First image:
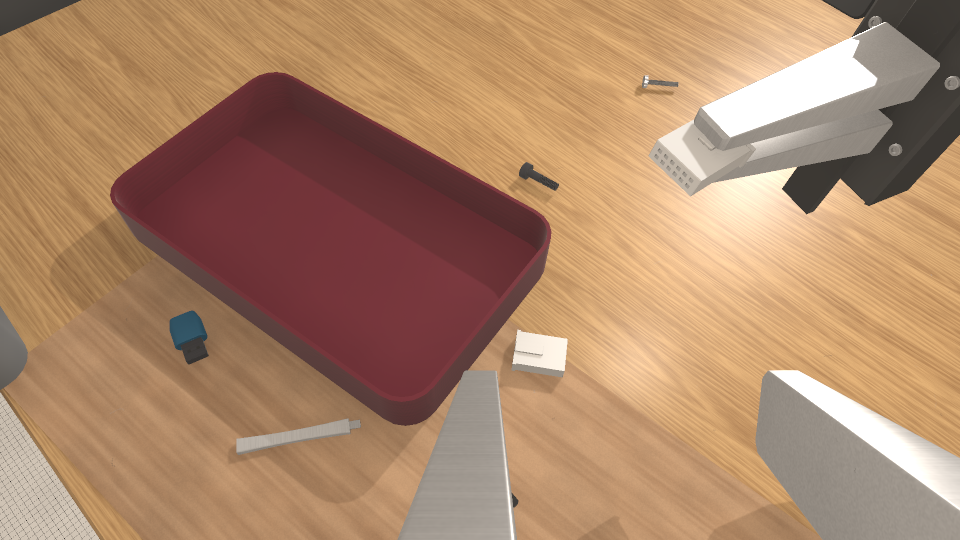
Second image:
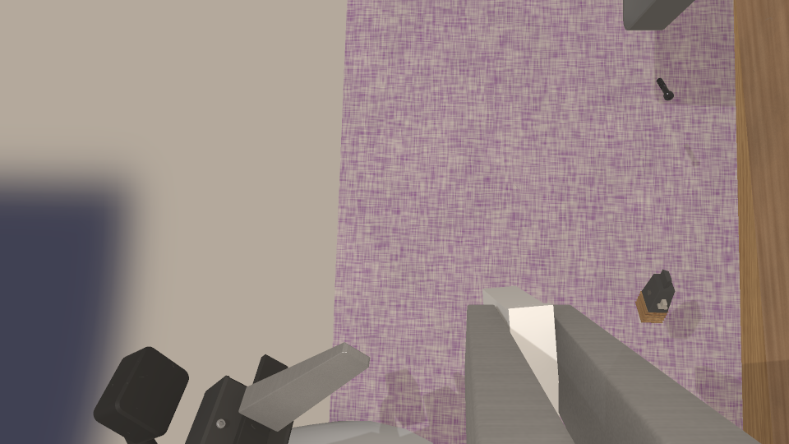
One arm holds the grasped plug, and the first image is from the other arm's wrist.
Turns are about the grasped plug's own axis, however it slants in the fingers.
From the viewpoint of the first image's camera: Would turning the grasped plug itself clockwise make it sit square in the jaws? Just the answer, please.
No
